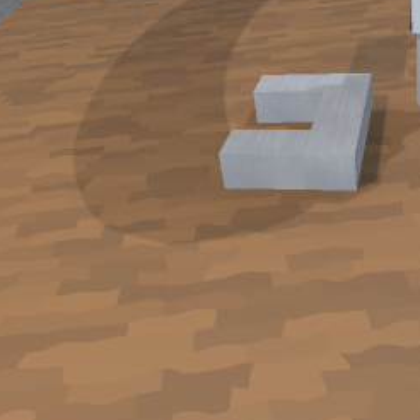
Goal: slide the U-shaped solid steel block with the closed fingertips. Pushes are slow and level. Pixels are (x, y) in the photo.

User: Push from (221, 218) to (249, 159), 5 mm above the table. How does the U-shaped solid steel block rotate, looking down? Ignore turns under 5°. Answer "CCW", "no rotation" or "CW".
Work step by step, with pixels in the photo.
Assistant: In the photo, it goes mostly up.
The center of mass is at (314, 125). Projected to the push's height, it's at (314, 134).
The push's line passes left of the center of mass.
Pushing up, left of the center of mass, turns it clockwise.
Answer: CW
